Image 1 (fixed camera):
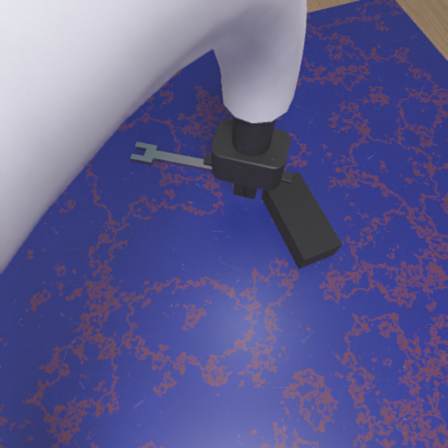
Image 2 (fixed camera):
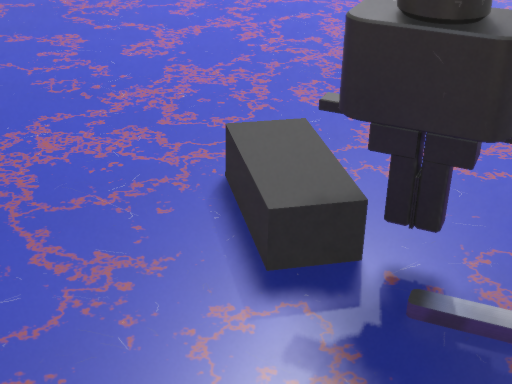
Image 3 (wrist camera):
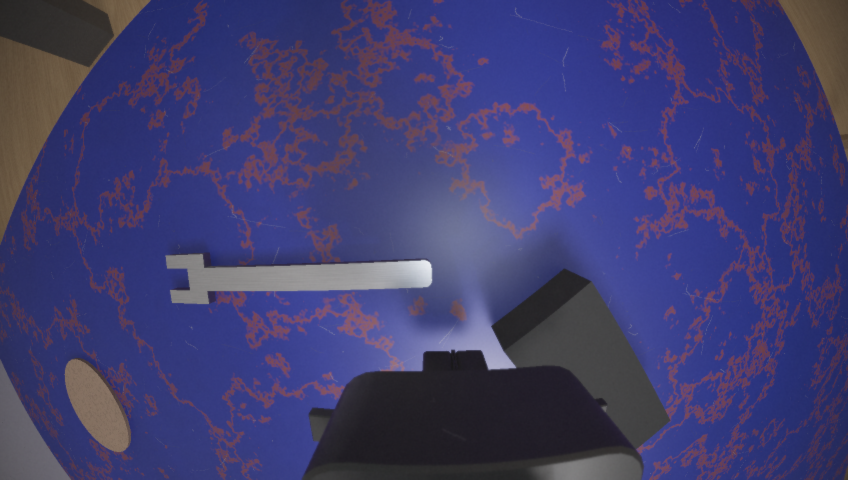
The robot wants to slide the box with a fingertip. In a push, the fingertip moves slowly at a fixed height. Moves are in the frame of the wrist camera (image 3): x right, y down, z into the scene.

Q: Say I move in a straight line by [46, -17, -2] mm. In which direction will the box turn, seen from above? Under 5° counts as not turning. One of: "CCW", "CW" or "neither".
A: CW
